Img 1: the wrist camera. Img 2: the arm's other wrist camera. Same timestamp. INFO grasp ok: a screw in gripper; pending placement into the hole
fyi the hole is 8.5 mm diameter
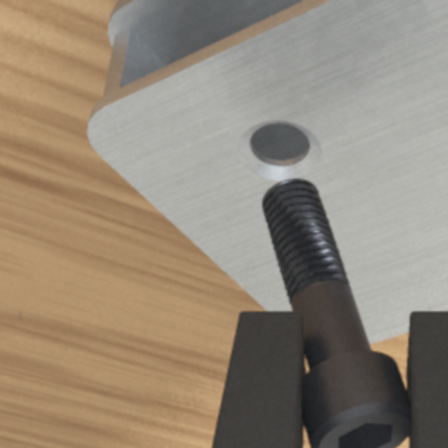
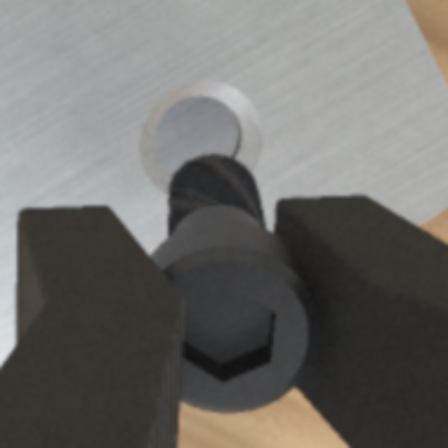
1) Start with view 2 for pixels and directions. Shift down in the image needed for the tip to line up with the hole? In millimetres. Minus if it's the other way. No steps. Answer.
-2.3
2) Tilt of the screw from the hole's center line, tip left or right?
right
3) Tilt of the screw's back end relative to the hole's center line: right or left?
left
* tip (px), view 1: [289, 198]
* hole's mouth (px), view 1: [279, 151]
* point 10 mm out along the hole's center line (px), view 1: [276, 205]
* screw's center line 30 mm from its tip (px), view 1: [348, 384]
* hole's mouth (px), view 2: [201, 142]
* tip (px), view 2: [213, 195]
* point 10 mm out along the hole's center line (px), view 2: [233, 167]
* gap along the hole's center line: 10.7 mm
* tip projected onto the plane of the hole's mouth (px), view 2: [179, 166]
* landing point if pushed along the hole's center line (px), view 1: [292, 139]
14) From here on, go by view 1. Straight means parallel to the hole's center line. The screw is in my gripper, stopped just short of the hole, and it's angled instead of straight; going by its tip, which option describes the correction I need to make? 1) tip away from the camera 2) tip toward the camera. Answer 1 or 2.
2
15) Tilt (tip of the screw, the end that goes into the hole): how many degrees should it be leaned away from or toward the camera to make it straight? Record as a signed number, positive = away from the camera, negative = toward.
-1.8°
